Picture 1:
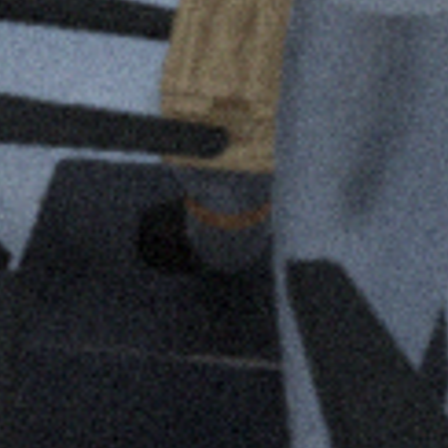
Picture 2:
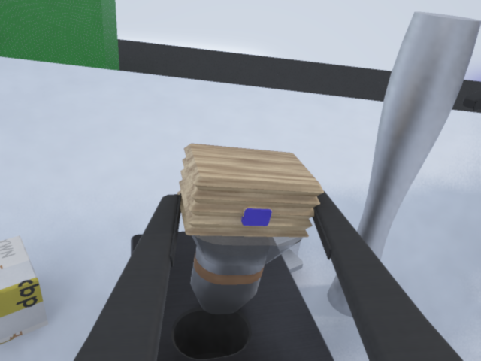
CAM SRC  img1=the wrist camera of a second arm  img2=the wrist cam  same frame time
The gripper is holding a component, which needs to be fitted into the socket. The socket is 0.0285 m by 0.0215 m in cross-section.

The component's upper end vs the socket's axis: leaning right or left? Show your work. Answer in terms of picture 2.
Lower end at [219, 302]
50 mm back along its center line: [245, 195]
If it were straight, that would be at [230, 198]
The difference has a component of 14.2 px right
At about 2.92 px/mm, that's 14.2 / 2.92 = 4.9 mm
Its upper end leans asin(4.9 / 50) = 6° that way, so its lower end points left
So: right
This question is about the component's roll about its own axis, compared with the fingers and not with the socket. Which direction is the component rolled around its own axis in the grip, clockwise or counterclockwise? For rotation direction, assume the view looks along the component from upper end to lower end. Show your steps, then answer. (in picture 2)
Across its lower end, its midline runs from [199, 302] to [239, 301]
Square in the fingers, that would run from [199, 299] to [240, 304]
So it's rolled about 11° counterclockwise
So: counterclockwise
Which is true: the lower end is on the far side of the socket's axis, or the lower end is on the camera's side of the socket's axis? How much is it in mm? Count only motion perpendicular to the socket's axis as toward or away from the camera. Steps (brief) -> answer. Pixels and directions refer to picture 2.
Picture 2: lower end at [219, 302], socket at [211, 330]
Picture 1: lower end at [227, 246], socket at [181, 233]
Let g be the gap along the axis, d the offset away from picture 2's camera, and s the offset to the right in picture 2
s ≈ 2.0 mm
In picture 2 it looks 10.8 mm out along the axis: 0.62 g + 0.78 d - 0.01 s = 10.8
In picture 1 it looks -2.9 mm out along the axis: 0.79 g - 0.24 d - 0.57 s = -2.9
Solving: g = 1.6 mm, d = 12.6 mm
So: 12.6 mm to the far side
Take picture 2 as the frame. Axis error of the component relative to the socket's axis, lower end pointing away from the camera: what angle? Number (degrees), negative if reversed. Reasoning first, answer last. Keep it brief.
If it were straight, the component would be seen about 42° from end-on
It's seen about 46° from end-on
Its upper end leans 46 - 42 = 4° away from the camera, so its lower end points towards the camera
So: -4
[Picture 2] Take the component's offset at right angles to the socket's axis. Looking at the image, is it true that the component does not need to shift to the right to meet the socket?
Yes
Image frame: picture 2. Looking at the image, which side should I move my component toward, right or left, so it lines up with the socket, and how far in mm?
Left, 2.0 mm
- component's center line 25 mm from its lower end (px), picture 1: [231, 166]
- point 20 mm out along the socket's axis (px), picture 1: [181, 165]
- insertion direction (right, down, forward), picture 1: [0.02, 0.79, 0.62]
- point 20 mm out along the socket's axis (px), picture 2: [215, 292]
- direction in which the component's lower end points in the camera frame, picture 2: [-0.20, 0.88, 0.44]
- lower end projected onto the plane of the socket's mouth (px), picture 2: [219, 304]
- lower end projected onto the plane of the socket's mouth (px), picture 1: [226, 251]
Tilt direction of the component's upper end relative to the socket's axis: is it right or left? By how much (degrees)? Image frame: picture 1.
1 deg right
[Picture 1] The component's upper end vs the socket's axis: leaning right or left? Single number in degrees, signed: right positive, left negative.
+1
